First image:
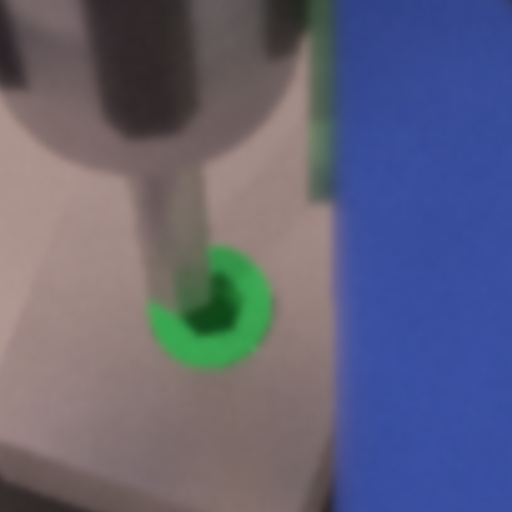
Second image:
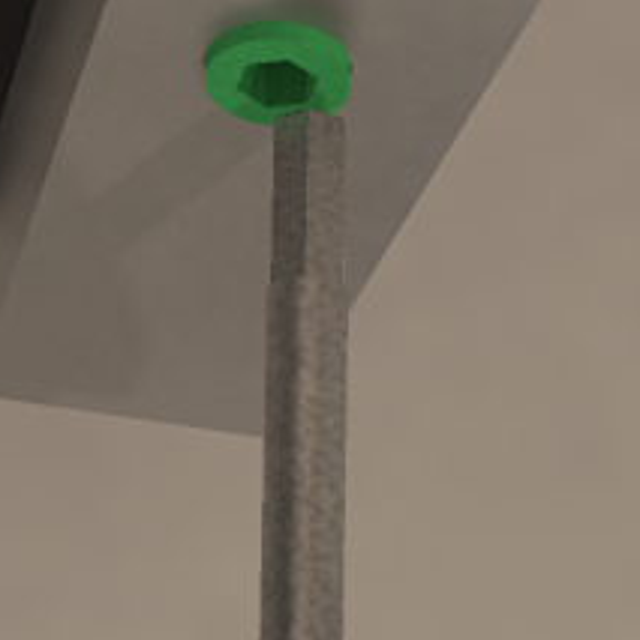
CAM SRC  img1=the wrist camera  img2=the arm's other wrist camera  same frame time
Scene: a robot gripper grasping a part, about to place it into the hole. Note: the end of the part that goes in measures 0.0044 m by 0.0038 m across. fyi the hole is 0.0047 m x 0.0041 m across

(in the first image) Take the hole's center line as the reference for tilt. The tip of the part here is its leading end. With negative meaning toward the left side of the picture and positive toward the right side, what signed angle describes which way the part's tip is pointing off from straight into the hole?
-2°
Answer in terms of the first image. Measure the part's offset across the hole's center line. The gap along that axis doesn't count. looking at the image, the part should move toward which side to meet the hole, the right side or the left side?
the right side
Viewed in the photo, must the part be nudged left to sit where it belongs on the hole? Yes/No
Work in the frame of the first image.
No
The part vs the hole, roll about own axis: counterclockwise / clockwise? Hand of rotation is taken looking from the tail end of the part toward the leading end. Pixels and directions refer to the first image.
counterclockwise
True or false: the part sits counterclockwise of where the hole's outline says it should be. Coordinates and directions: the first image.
True.
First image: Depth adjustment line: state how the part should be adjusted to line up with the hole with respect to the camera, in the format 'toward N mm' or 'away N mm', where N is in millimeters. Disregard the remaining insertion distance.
toward 1.0 mm
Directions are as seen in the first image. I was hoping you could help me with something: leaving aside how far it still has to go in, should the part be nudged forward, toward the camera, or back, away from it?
forward
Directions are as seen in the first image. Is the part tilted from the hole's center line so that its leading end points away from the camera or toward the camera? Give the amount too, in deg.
toward, 2°
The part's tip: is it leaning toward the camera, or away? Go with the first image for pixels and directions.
toward
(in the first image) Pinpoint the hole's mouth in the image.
(210, 304)
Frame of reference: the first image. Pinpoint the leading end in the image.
(180, 285)
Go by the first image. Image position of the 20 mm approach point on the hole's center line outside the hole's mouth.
(192, 213)
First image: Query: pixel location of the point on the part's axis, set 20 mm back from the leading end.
(165, 176)
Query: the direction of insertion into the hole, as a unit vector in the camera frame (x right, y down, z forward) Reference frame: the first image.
[0.00, 0.37, 0.93]
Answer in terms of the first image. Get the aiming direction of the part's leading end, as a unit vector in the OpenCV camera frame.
[-0.02, 0.41, 0.91]
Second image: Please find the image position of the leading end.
(310, 125)
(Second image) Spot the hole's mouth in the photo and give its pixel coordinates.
(277, 84)
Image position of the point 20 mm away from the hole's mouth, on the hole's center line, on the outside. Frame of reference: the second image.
(275, 417)
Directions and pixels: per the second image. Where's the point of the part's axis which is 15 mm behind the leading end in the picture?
(306, 380)
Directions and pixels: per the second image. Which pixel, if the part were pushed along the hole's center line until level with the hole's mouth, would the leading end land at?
(310, 91)
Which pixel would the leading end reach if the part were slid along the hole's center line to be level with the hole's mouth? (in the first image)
(182, 294)
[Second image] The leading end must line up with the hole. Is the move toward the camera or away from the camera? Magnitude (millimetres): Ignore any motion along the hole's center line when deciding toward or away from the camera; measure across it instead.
toward, 0.5 mm
